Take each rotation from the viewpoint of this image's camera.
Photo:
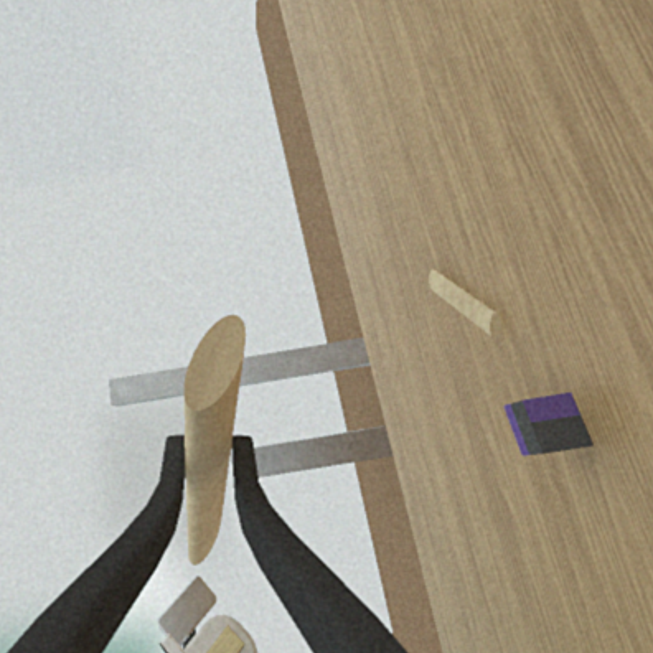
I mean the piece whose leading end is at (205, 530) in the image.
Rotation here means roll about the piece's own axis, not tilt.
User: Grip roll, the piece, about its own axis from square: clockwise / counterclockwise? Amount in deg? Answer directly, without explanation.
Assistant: clockwise, 21.4°
